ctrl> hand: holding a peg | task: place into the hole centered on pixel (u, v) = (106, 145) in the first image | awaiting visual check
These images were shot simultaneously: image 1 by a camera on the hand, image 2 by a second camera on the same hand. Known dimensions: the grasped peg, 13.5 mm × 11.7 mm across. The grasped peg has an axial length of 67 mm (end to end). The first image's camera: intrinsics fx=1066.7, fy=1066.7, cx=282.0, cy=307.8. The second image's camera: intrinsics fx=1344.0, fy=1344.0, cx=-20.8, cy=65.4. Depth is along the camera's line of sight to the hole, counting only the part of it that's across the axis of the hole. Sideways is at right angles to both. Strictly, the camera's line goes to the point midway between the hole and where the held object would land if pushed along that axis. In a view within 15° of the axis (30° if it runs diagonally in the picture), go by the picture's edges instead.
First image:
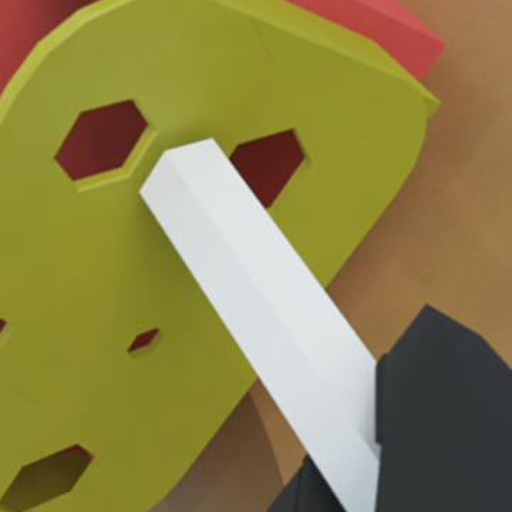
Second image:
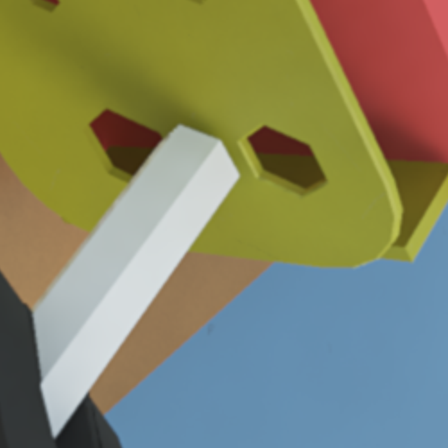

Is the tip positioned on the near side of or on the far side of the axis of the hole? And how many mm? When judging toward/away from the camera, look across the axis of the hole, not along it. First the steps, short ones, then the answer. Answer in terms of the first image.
The first image: tip at (186, 178), hole at (106, 145)
The second image: tip at (198, 159), hole at (282, 162)
Let g be the gap along the axis, d the offset away from the first image's camera, and s the offset to the right in the first image
s ≈ 5.3 mm
In the first image it looks 9.7 mm out along the axis: 0.74 g + 0.67 d - 0.02 s = 9.7
In the second image it looks -10.3 mm across the axis (right is positive): -0.94 d + 0.33 s = -10.3
Solving: g = 1.6 mm, d = 12.8 mm
Answer: far side, 12.8 mm
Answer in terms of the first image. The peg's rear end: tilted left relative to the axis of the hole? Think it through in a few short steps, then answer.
Tip at (186, 178)
30 mm back along its center line: (298, 340)
If it were straight, that would be at (315, 332)
The difference has a component of 18.0 px left
At about 8.45 px/mm, that's 18.0 / 8.45 = 2.1 mm
Its rear end leans asin(2.1 / 30) = 4° that way, so its tip points right
Answer: yes
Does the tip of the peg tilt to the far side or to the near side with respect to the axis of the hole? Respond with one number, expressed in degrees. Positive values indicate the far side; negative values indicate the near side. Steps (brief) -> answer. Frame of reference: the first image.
If it were straight, the peg would be seen about 52° from end-on
It's seen about 50° from end-on
Its rear end leans 52 - 50 = 2° to the near side, so its tip points to the far side
Answer: 2
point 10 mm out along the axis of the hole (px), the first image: (146, 196)
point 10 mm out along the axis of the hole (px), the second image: (249, 209)
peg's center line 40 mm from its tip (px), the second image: (59, 347)
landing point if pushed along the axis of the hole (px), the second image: (204, 152)
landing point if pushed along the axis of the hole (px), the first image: (180, 170)
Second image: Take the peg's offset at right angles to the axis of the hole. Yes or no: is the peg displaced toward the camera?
No
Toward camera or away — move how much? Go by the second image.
9.5 mm toward the camera.
